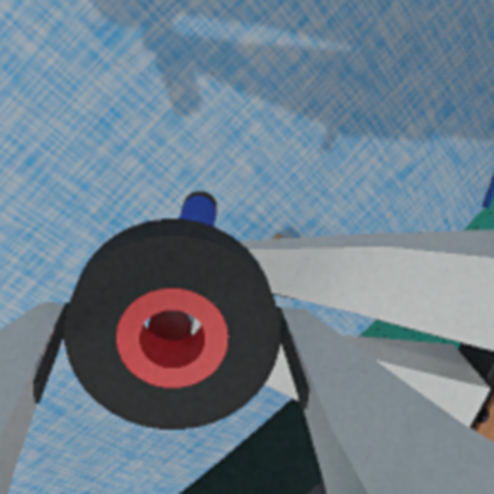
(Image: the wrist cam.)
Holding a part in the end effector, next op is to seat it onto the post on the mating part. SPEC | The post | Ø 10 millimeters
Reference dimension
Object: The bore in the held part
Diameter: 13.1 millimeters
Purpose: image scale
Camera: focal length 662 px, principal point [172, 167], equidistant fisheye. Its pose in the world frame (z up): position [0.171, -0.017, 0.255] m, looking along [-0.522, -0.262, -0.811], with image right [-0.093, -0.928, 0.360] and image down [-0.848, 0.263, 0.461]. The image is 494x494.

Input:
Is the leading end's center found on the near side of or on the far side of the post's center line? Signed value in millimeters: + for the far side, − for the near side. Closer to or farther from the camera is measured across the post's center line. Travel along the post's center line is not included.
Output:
-4.7
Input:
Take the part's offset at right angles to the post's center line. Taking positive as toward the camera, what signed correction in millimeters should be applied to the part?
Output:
-4.7 mm
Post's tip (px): [170, 327]
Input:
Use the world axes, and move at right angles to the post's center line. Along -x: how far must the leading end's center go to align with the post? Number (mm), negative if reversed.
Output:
4.2
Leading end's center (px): [172, 313]
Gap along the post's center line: 2.8 mm
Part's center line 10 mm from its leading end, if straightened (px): [167, 333]
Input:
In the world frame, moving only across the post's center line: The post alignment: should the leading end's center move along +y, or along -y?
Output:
+y
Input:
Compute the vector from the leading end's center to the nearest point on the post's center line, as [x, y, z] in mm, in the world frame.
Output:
[-4.2, 1.7, 1.0]
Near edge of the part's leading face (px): [196, 219]
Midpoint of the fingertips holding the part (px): [172, 314]
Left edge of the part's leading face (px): [74, 291]
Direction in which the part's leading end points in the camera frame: [0.01, -0.19, 0.98]
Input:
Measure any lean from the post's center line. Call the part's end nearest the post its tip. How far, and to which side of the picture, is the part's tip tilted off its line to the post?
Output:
5° to the left
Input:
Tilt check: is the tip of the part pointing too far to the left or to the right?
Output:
left
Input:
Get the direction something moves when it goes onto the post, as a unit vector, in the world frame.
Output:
[-0.36, -0.40, -0.84]
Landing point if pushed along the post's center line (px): [174, 308]
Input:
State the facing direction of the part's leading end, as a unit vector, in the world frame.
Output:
[-0.35, -0.32, -0.88]
